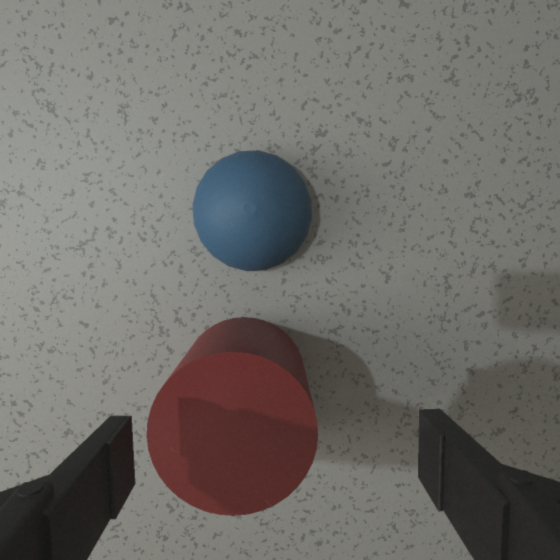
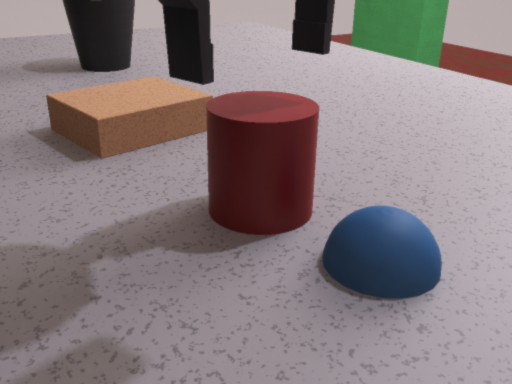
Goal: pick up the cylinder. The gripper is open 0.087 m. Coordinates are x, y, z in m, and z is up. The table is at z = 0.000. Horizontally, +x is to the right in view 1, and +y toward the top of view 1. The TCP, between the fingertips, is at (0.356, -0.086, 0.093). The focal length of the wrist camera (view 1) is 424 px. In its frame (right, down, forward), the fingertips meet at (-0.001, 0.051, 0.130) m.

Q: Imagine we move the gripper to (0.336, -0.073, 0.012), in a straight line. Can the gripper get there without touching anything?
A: Yes.

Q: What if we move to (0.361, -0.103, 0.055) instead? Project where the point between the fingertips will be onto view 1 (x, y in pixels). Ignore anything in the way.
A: (288, 438)

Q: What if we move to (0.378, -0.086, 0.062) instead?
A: (334, 405)

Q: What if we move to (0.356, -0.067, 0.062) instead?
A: (276, 357)

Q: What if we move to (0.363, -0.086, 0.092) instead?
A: (301, 444)

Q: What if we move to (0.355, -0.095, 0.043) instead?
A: (274, 407)

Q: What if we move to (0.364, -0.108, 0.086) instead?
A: (300, 499)

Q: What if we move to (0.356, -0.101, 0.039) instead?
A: (276, 417)

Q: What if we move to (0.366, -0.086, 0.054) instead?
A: (300, 397)
